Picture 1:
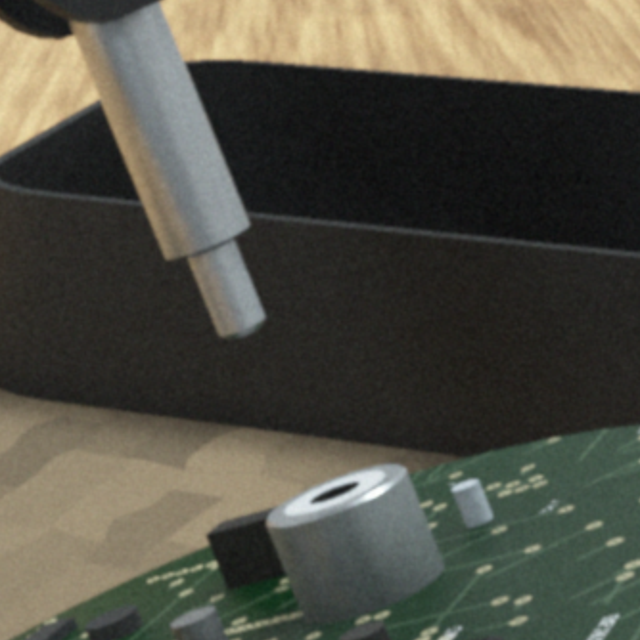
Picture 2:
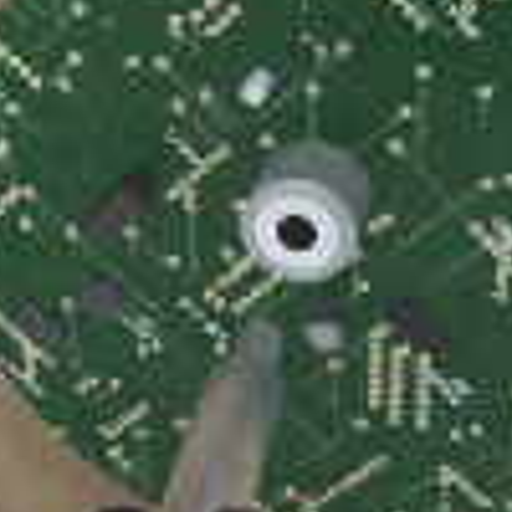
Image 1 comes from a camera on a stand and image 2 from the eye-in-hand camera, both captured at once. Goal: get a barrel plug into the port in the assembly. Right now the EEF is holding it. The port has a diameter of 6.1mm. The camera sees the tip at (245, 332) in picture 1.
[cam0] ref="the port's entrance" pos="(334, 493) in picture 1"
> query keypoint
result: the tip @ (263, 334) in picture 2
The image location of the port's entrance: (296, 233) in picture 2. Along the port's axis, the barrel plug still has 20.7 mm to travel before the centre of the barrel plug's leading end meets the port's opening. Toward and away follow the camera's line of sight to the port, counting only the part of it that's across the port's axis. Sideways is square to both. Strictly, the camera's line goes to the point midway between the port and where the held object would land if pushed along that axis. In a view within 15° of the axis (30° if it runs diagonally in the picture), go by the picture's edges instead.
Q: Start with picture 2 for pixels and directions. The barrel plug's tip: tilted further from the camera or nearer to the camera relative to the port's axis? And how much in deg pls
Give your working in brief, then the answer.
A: If it were straight, the barrel plug would be seen about 38° from end-on
It's seen about 38° from end-on
Its rear end leans 38 - 38 = 0°
So: 0°
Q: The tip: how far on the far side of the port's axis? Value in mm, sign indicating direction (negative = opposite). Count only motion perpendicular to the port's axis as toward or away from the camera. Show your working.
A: Picture 2: tip at (263, 334), port at (296, 233)
Picture 1: tip at (245, 332), port at (334, 493)
Let g be the gap along the axis, d the offset away from picture 2's camera, and s the offset to the right in picture 2
s ≈ 1.3 mm
In picture 2 it looks 13.6 mm out along the axis: 0.56 g + 0.83 d = 13.6
In picture 1 it looks 20.1 mm out along the axis: 0.98 g + 0.01 d - 0.2 s = 20.1
Solving: g = 20.8 mm, d = 2.4 mm
So: +2.4
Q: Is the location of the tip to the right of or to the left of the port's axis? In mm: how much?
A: right, 1.3 mm
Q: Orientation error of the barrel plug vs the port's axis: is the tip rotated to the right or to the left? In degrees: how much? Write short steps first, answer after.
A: Tip at (263, 334)
30 mm back along its center line: (212, 490)
If it were straight, that would be at (201, 486)
The difference has a component of 11.9 px to the right
At about 8.74 px/mm, that's 11.9 / 8.74 = 1.4 mm
Its rear end leans asin(1.4 / 30) = 3° that way, so its tip points to the left
So: left, 3°
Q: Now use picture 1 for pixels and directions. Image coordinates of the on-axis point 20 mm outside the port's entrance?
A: (268, 328)
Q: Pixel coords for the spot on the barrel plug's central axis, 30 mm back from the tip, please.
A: (142, 81)
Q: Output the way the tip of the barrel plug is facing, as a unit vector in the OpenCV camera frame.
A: [0.38, 0.92, 0.12]
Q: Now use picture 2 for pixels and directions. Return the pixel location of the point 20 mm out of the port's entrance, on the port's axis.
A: (261, 313)
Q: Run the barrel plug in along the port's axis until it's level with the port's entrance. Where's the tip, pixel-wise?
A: (298, 250)
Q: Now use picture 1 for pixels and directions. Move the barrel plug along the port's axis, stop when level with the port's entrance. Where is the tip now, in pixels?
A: (313, 503)
